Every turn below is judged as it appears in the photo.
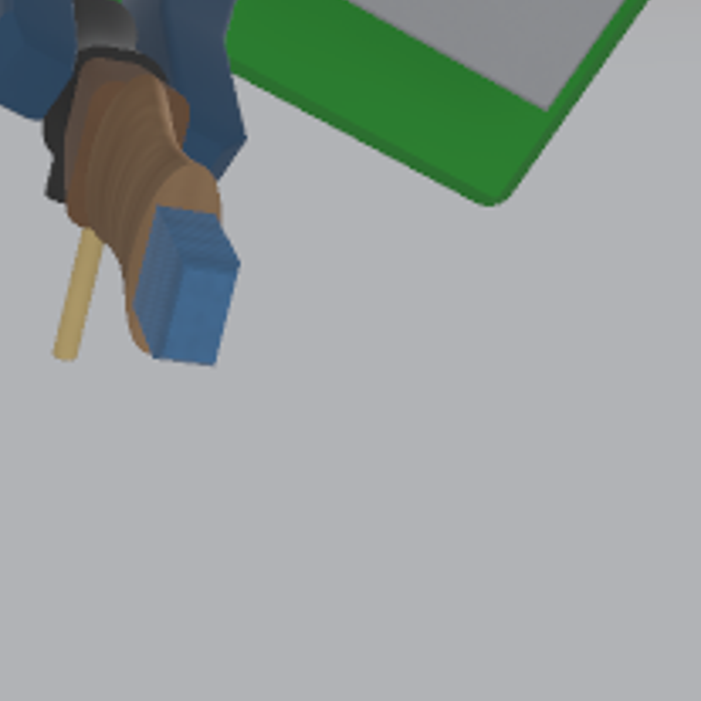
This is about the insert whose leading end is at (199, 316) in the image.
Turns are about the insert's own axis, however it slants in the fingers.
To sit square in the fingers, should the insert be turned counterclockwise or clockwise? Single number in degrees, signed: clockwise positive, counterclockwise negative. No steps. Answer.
18.0

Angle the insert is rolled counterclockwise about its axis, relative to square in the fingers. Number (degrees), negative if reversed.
18.0
